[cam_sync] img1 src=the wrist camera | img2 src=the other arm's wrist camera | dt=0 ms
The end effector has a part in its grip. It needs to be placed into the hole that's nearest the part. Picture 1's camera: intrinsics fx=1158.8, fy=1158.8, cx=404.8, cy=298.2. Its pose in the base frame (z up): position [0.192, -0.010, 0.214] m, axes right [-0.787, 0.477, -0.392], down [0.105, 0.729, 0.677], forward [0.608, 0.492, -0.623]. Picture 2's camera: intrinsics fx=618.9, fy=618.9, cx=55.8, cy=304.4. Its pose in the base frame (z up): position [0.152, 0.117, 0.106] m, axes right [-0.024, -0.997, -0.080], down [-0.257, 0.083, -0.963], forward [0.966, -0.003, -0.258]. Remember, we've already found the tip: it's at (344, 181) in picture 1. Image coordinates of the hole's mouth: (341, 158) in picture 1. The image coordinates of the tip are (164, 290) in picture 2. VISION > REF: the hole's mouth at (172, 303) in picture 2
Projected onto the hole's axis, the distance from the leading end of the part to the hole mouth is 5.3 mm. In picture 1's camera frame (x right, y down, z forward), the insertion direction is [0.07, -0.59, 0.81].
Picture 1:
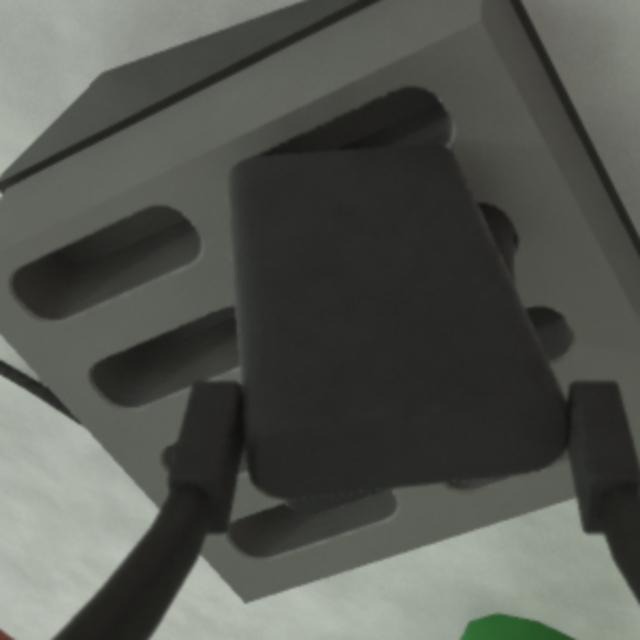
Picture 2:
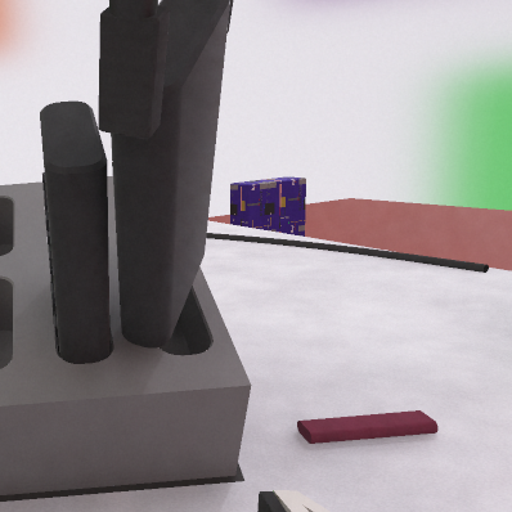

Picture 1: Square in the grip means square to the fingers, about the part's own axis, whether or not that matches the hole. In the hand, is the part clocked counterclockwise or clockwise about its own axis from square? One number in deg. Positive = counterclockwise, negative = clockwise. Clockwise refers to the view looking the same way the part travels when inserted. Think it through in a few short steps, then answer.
Across its tip, its midline runs from (233, 190) to (452, 173)
Square in the fingers, that would run from (233, 189) to (452, 173)
So it's rolled about 0°
Answer: 0
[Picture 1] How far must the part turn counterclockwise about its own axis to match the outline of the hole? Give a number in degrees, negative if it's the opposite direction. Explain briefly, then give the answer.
Across its tip, its midline runs from (233, 190) to (452, 173)
Matched to the hole, that would run from (250, 235) to (439, 126)
So it's rolled about 29° clockwise
Answer: +29
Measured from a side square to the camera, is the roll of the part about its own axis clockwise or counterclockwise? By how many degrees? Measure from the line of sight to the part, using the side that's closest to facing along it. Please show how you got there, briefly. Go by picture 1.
Across its tip, its midline runs from (233, 190) to (452, 173)
Square to the camera, that would run from (236, 209) to (450, 154)
So it's rolled about 11° clockwise
Answer: clockwise, 11 deg
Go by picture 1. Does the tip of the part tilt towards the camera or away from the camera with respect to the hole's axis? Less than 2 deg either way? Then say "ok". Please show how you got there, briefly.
Tip at (344, 181)
50 mm back along its center line: (379, 317)
If it were straight, that would be at (311, 332)
The difference has a component of 23.8 px towards the camera
At about 4.72 px/mm, that's 23.8 / 4.72 = 5.0 mm
Its tail end leans asin(5.0 / 50) = 6° that way, so its tip points away from the camera
Answer: away
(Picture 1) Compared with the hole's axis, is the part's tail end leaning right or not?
yes
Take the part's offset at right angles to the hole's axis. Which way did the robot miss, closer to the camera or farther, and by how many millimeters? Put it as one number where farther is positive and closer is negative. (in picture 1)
+2.1 mm
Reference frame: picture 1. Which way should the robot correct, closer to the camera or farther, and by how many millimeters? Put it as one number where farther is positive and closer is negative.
-2.1 mm
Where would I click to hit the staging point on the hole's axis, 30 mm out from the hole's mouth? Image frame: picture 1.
(323, 238)
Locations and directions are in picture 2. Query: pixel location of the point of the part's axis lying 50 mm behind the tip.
(168, 163)
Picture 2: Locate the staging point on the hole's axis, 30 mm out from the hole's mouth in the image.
(176, 222)
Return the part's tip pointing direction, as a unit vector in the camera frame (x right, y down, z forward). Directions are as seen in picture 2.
[0.11, 0.63, 0.77]
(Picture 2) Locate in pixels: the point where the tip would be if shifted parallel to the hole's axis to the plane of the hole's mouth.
(164, 304)
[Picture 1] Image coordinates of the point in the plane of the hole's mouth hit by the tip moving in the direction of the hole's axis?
(346, 168)
